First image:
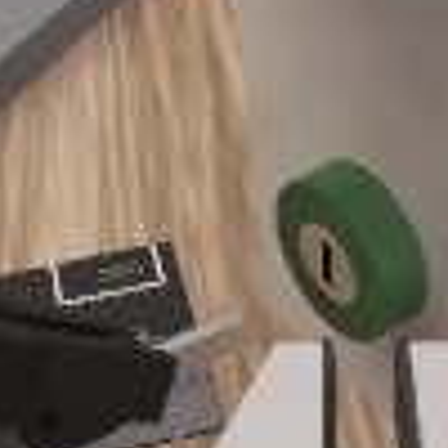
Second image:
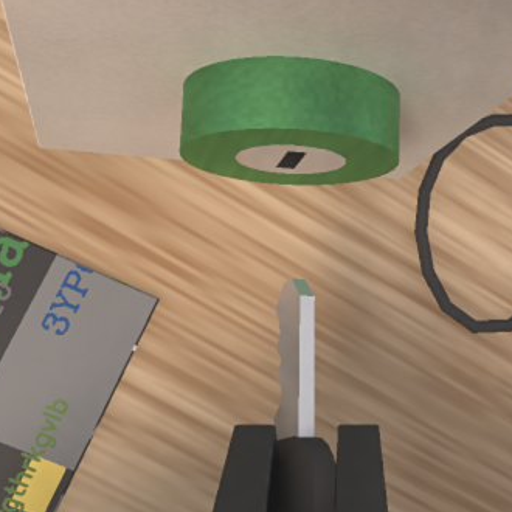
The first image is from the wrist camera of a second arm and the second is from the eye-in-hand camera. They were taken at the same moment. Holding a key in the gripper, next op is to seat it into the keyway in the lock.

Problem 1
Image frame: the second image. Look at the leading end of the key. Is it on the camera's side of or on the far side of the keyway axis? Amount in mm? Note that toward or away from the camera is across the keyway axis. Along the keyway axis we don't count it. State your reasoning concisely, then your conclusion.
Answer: The second image: tip at [294, 281], keyway at [290, 160]
The first image: tip at [255, 326], keyway at [327, 263]
Let g be the gap along the axis, d the offset away from the second image's camera, and s the offset to the right in the second image
s ≈ 1.1 mm
In the second image it looks 16.1 mm out along the axis: 0.97 g + 0.26 d = 16.1
In the first image it looks 3.2 mm across the axis (down is positive): 0.8 d + 0.61 s = 3.2
Solving: g = 15.8 mm, d = 3.2 mm
=> far side, 3.2 mm

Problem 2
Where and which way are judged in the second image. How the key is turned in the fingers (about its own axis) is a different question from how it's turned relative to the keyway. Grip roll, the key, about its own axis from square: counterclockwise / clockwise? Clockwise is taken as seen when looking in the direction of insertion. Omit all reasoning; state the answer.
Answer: clockwise

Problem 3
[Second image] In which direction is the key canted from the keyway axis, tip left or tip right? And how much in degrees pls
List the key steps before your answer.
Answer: Tip at [294, 281]
20 mm back along its center line: [292, 435]
If it were straight, that would be at [289, 435]
The difference has a component of 3.1 px right
At about 7.92 px/mm, that's 3.1 / 7.92 = 0.4 mm
Its rear end leans asin(0.4 / 20) = 1° that way, so its tip points left
=> left, 1°

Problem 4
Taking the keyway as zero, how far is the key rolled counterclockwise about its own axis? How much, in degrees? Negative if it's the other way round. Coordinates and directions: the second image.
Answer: -11

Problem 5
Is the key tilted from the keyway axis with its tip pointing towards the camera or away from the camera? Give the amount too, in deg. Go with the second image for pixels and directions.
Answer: away, 8°

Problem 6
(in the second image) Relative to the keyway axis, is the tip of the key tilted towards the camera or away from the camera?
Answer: away
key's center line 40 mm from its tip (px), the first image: [27, 420]
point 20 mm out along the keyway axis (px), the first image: [225, 319]
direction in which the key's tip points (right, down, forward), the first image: [0.79, -0.31, 0.52]
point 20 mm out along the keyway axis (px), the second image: [285, 310]
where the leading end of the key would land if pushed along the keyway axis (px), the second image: [298, 166]
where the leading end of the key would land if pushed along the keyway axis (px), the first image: [334, 282]

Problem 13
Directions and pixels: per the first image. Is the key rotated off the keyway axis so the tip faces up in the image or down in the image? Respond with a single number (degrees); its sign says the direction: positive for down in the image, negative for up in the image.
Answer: 6
